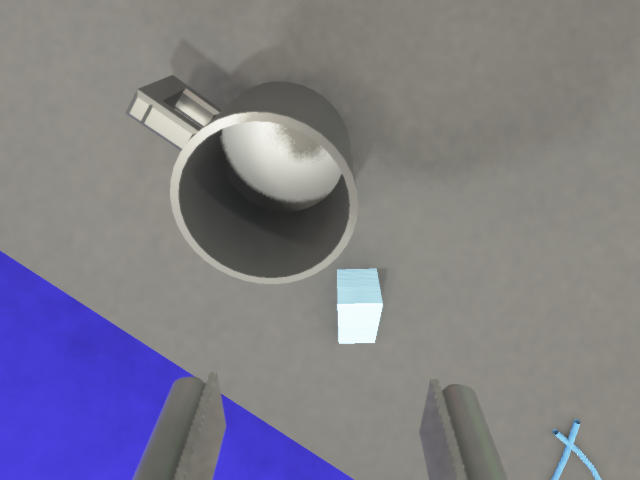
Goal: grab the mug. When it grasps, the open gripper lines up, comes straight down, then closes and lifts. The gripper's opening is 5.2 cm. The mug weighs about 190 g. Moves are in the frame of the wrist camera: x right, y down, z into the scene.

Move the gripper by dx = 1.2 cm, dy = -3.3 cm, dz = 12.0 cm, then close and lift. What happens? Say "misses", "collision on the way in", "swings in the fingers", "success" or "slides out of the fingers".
collision on the way in

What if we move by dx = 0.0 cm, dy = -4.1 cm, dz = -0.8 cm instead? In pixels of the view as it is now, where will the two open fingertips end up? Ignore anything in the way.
(214, 239) and (432, 244)

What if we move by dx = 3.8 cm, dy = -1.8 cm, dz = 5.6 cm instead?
(352, 298) and (483, 301)

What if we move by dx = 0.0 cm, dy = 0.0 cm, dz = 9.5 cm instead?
(269, 323) and (374, 326)
